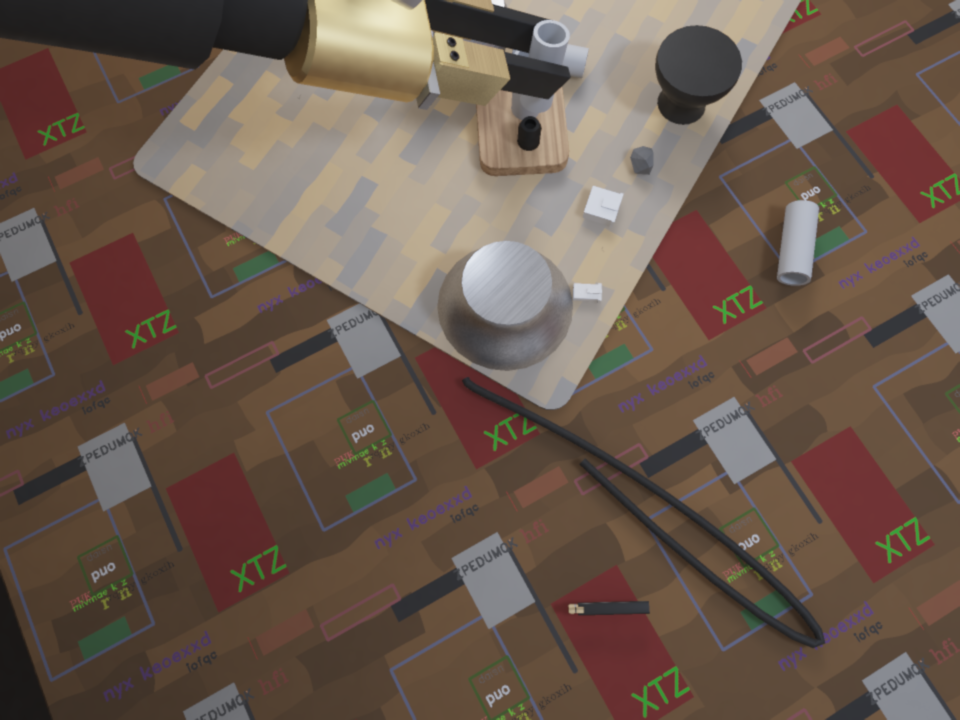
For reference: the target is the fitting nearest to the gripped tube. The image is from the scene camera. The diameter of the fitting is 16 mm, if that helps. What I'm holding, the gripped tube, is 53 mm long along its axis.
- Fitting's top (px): [530, 124]
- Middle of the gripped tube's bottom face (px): [536, 100]
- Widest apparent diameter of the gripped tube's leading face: 32 px
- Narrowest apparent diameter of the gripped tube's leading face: 25 px
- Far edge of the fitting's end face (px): [531, 116]
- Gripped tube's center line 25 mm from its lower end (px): [543, 70]
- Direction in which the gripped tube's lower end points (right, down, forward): [-0.10, 0.39, 0.92]
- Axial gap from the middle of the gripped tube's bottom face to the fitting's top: 28.4 mm
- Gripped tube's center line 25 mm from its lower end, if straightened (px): [539, 74]
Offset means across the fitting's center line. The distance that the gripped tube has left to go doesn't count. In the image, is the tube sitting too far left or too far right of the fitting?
Right
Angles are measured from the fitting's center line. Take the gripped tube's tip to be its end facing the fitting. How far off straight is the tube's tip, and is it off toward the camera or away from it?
7°, toward the camera
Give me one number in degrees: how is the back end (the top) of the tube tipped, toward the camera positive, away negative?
-7°
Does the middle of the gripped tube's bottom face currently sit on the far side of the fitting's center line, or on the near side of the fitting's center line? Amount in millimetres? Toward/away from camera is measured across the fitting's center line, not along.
2.1 mm to the near side
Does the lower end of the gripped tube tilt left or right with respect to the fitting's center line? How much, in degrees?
5° left
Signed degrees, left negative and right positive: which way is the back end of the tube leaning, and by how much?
+5°
